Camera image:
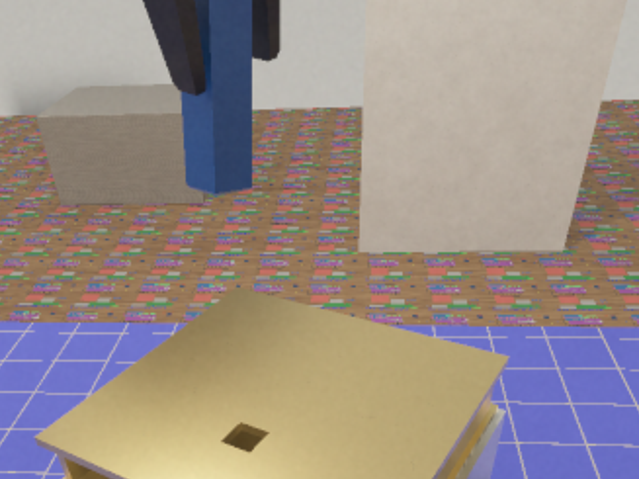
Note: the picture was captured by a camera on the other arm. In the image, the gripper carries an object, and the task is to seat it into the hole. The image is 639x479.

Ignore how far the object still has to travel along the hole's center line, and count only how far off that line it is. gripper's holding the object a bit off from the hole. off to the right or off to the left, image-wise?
to the right
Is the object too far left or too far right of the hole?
right
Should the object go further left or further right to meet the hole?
left
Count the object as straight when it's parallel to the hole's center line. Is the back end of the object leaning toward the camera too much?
No
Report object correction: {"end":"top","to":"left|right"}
{"end":"top","to":"left"}
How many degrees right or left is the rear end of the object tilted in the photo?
5° right.
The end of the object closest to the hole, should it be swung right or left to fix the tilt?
It should be swung right.
